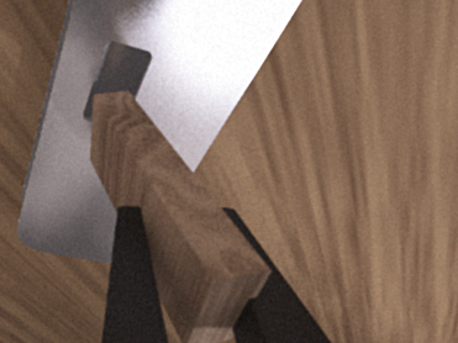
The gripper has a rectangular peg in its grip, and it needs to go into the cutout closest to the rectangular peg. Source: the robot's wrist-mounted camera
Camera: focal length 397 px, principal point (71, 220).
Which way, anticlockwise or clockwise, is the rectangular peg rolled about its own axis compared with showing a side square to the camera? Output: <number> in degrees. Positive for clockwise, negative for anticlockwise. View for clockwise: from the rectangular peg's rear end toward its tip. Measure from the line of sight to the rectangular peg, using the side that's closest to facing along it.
32

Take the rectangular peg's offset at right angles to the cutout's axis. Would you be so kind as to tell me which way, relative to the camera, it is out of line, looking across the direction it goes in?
Away from the camera

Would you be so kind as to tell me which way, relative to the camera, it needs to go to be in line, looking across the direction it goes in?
Toward the camera

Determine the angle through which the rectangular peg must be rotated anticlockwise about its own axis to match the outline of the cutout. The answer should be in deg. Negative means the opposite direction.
-14

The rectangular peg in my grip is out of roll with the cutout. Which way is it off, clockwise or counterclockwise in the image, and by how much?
Counterclockwise, by 14°.

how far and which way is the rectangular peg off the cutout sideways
4 mm left

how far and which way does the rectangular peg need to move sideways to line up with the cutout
4 mm right
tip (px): (108, 127)
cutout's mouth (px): (115, 88)
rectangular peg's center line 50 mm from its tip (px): (185, 251)
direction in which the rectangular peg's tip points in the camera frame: [-0.25, -0.67, 0.70]

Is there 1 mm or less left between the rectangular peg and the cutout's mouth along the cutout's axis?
no
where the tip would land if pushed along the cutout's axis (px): (107, 115)
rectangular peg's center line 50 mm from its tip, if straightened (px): (124, 262)
